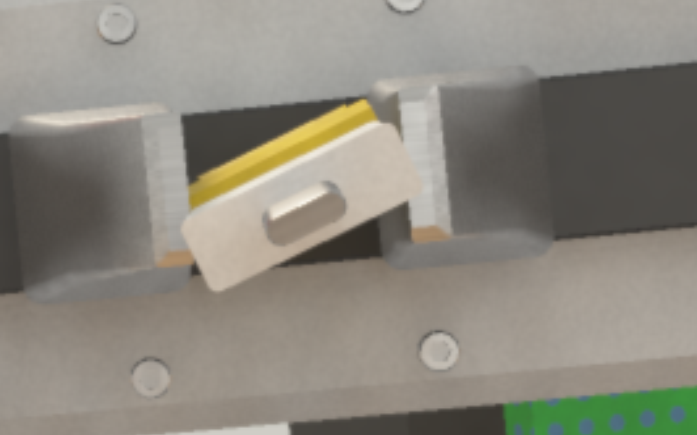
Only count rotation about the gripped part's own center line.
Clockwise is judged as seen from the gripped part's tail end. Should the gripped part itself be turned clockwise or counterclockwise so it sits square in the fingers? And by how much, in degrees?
20.9° counterclockwise
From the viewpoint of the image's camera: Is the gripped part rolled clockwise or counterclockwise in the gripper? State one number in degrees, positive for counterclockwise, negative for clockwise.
20.9
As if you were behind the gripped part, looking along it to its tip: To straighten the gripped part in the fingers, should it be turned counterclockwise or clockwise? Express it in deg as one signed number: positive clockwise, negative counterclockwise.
-20.9
